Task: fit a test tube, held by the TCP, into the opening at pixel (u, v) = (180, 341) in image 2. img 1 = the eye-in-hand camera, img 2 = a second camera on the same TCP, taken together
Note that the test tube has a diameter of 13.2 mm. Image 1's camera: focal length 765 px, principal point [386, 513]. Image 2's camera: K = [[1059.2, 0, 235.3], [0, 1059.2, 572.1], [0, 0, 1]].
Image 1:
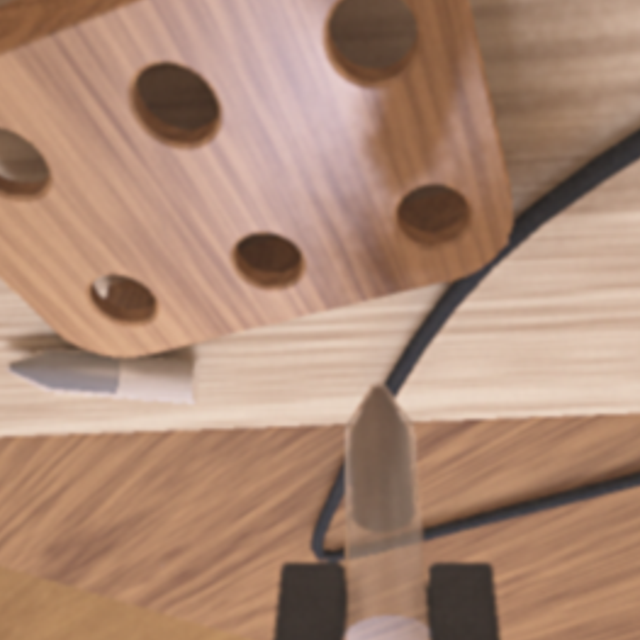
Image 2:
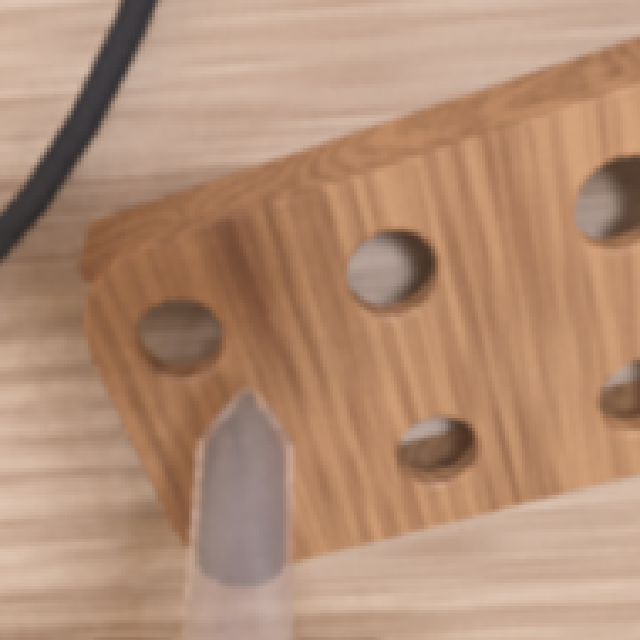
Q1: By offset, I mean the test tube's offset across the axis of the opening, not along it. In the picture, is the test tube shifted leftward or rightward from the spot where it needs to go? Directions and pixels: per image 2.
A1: It's shifted rightward.
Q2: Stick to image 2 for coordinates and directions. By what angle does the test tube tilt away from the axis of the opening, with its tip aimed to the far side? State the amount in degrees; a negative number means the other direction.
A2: -8
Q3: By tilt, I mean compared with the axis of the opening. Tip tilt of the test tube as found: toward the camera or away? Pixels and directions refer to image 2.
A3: As found, the tip is tilted 8° toward the camera.
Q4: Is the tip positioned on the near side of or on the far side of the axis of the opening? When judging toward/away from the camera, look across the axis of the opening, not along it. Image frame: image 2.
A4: near side
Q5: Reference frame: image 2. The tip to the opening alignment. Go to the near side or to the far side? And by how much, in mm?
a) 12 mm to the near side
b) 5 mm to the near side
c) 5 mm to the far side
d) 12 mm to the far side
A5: d
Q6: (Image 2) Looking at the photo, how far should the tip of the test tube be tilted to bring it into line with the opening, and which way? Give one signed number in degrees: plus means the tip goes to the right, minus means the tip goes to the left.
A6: -2°
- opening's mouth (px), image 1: [432, 218]
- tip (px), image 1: [377, 388]
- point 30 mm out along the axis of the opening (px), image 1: [436, 323]
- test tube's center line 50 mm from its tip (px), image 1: [386, 602]
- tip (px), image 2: [248, 397]
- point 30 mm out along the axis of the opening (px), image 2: [174, 435]
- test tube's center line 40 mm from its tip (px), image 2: [238, 610]
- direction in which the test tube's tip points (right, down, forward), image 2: [0.04, -0.75, 0.66]
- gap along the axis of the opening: 37 mm
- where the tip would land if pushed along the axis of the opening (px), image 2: [244, 282]
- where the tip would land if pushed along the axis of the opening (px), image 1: [380, 259]
